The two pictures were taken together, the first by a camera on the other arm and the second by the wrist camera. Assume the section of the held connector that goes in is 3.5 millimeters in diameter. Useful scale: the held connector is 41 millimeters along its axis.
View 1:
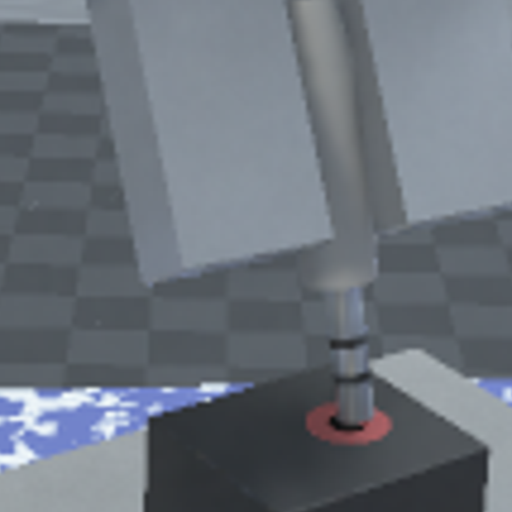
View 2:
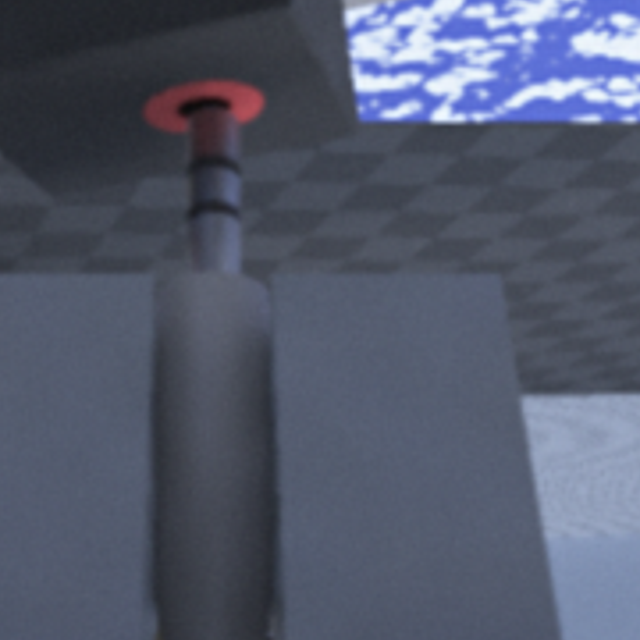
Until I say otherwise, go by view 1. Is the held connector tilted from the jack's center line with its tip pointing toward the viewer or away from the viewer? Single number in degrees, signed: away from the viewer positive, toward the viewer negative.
-8
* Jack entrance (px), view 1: [347, 423]
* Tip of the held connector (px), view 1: [357, 422]
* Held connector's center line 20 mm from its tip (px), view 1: [333, 216]
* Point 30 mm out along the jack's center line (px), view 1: [366, 124]
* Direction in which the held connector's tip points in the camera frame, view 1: [0.10, 0.98, 0.19]
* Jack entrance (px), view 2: [203, 107]
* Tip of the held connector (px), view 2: [213, 116]
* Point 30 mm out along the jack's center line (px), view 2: [252, 551]
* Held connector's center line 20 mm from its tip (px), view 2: [213, 383]
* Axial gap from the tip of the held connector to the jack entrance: 0.4 mm
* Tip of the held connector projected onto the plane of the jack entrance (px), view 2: [212, 111]
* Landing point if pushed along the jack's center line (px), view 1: [356, 426]

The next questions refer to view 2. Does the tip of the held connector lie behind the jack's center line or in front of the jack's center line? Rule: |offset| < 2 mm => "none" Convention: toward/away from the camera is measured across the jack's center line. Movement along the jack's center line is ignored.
none

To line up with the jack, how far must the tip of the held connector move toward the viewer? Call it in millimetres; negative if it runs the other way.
0.8
